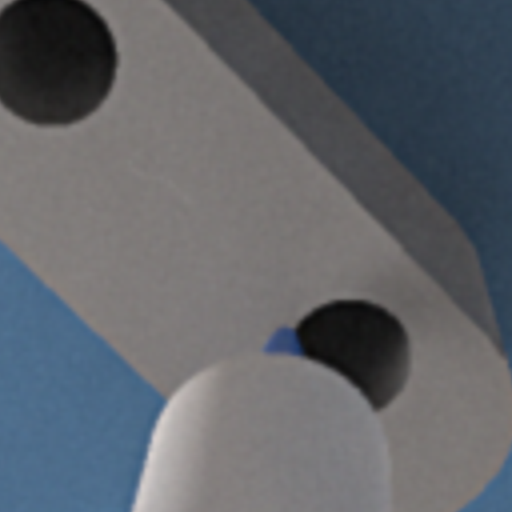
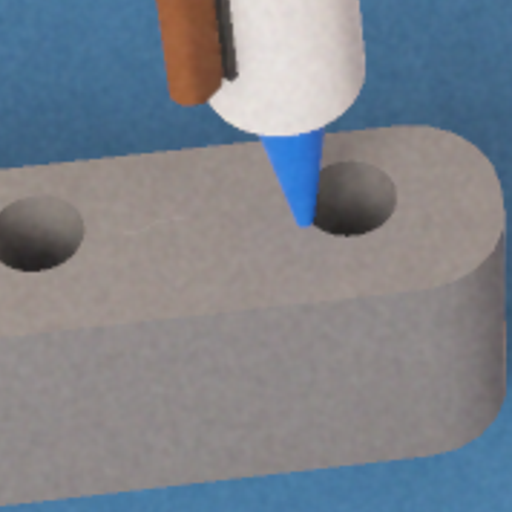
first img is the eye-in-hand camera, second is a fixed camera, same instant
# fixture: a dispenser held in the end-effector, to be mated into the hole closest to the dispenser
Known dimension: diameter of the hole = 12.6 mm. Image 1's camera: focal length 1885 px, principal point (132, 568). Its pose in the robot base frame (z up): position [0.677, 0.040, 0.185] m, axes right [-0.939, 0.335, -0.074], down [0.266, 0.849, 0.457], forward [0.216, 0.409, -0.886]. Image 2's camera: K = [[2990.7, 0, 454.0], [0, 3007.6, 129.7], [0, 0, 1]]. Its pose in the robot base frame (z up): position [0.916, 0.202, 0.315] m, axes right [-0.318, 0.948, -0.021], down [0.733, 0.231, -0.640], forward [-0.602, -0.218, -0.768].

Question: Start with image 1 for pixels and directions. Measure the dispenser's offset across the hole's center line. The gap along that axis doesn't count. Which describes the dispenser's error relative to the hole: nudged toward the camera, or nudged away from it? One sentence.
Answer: It's nudged toward the camera.
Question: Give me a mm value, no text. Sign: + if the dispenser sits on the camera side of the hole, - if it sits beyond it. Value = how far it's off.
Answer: 2.7
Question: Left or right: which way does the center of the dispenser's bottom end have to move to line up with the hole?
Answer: Right
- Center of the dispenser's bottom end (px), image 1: (284, 337)
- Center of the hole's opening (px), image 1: (348, 359)
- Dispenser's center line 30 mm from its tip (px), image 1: (269, 461)
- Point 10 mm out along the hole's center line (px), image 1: (351, 397)
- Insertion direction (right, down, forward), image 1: [0.07, -0.46, 0.89]
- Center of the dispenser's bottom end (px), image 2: (304, 220)
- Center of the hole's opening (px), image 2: (349, 198)
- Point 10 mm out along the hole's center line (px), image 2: (345, 149)
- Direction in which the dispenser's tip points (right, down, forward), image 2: [0.04, 0.61, 0.79]
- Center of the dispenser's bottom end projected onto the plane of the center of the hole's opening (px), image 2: (305, 221)
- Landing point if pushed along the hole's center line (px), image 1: (284, 336)
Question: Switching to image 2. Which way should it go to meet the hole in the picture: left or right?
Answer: Right
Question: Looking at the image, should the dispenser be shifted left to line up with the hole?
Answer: No
